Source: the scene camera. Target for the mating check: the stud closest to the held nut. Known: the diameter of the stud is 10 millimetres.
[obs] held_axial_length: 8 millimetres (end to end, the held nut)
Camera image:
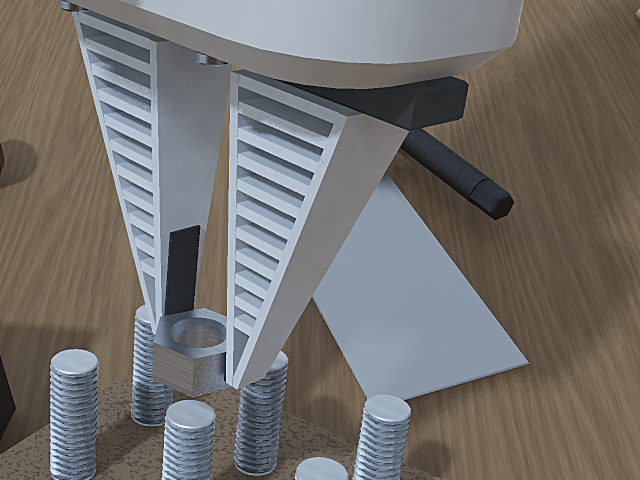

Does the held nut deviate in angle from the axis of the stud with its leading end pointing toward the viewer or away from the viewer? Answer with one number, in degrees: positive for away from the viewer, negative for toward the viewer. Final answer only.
1.4
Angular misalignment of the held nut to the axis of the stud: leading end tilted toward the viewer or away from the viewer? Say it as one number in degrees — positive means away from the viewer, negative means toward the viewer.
1.4
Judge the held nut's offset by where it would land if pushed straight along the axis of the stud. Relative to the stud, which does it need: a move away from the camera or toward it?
toward
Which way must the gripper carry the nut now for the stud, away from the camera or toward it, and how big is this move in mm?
Toward the camera, 1 mm.
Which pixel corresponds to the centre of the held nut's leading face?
(197, 370)
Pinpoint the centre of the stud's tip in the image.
(190, 412)
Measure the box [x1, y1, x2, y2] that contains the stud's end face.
[166, 399, 215, 427]
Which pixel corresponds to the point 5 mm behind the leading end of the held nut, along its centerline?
(198, 348)
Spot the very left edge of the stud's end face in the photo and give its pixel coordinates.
(166, 411)
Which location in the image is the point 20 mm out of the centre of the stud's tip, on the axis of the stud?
(197, 323)
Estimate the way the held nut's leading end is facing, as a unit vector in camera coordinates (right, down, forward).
[-0.09, 0.90, 0.43]
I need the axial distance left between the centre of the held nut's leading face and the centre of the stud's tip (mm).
9
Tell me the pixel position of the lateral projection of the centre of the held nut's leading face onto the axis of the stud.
(193, 371)
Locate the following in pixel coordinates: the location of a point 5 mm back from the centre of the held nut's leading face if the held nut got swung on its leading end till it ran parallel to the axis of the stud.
(199, 347)
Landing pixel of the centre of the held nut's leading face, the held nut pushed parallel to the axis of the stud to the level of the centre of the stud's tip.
(194, 411)
